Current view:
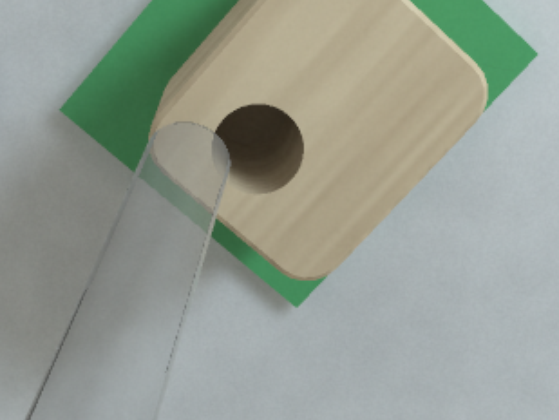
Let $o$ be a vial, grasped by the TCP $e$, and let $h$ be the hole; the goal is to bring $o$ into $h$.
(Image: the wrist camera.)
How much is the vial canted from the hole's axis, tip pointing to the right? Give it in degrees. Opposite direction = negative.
9
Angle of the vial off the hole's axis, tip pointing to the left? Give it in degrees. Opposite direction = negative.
-9
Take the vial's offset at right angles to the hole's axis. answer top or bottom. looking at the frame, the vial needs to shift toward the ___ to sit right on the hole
bottom
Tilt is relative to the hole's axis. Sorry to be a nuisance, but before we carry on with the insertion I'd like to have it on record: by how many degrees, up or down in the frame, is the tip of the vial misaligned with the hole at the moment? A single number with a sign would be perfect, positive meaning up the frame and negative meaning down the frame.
+17°
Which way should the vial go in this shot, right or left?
It should go right.
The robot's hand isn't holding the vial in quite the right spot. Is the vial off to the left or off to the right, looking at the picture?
It's off to the left.
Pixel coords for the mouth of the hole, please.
(257, 149)
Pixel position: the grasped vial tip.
(188, 157)
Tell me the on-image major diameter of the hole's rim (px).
92
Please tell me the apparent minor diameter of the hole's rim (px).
90
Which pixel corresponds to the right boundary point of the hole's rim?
(303, 149)
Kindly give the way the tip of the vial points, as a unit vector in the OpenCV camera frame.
[0.14, -0.53, 0.84]
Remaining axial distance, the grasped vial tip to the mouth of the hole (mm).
Unclear from nearly end-on: about 1 to 21 mm. A look from the side would help.
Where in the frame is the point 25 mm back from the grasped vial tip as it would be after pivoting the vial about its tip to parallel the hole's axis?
(183, 191)
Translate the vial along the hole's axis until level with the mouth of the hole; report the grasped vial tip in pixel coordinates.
(190, 144)
